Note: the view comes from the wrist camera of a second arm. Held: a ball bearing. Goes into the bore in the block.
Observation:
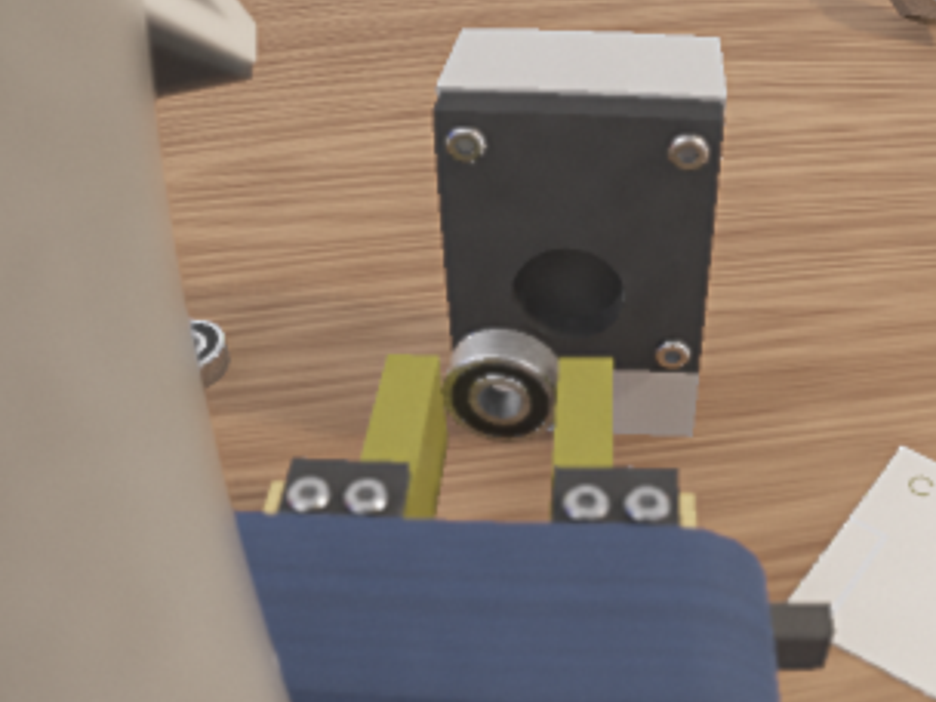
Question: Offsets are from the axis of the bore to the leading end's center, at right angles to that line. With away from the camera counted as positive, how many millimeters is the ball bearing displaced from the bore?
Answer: 4 mm
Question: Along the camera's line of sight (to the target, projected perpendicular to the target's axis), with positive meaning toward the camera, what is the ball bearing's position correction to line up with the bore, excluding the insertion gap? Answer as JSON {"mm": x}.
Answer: {"mm": 4}
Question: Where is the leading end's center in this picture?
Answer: x=506, y=374
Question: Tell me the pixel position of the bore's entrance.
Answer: x=568, y=295
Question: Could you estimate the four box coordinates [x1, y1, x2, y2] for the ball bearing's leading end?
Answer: [449, 329, 563, 417]
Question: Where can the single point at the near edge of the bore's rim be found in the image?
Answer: x=576, y=249
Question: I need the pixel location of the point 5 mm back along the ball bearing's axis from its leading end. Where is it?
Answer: x=501, y=394
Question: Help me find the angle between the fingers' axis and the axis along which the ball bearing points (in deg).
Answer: 4
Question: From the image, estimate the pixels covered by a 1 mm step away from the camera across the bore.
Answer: 4.5
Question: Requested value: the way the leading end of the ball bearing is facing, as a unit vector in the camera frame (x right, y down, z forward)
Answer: [0.06, -0.65, 0.76]
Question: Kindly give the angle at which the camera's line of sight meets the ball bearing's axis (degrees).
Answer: 42
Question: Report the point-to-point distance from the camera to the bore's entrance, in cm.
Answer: 18.5 cm
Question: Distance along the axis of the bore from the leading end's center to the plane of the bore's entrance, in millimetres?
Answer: 19 mm
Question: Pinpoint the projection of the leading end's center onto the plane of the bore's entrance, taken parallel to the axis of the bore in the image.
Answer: x=518, y=306
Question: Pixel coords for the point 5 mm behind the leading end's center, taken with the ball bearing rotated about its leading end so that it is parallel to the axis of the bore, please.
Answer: x=502, y=394
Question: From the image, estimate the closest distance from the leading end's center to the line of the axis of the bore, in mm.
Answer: 10
